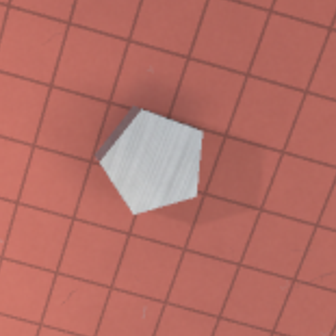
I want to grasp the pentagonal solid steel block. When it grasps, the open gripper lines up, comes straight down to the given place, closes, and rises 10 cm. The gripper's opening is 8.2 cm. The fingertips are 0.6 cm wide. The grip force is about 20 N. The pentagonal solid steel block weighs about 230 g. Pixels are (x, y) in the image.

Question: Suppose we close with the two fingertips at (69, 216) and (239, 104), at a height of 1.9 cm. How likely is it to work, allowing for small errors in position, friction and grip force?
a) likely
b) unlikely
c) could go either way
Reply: a
